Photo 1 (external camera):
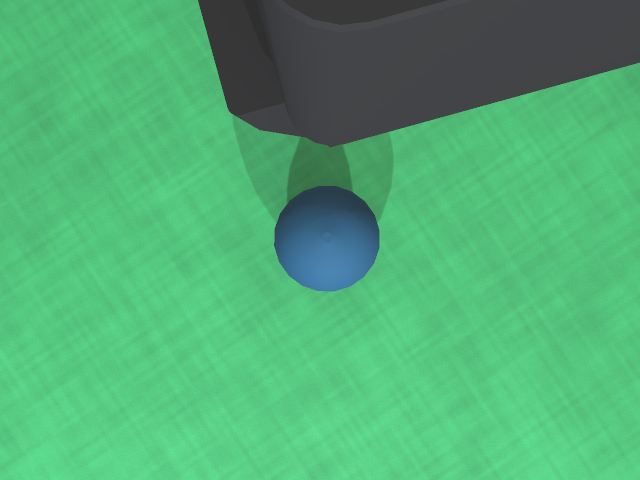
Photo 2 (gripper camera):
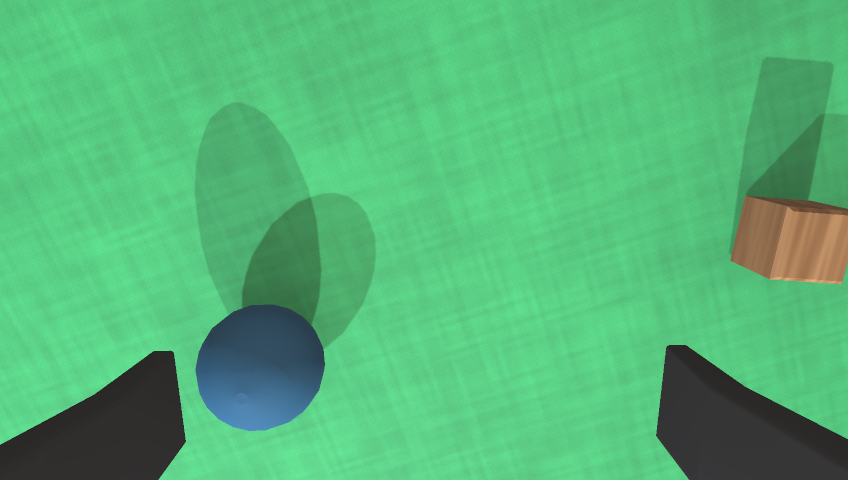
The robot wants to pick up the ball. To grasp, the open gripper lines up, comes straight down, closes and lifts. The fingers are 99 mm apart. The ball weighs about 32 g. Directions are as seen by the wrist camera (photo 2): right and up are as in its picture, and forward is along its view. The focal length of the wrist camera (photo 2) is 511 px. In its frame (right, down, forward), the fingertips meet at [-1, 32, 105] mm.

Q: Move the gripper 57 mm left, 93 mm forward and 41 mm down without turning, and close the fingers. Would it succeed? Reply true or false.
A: false

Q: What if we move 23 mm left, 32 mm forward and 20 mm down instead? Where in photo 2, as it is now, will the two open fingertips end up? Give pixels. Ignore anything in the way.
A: [151, 435] and [519, 431]

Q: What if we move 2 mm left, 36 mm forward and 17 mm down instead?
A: [234, 419] and [593, 415]

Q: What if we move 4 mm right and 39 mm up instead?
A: [197, 210] and [678, 206]
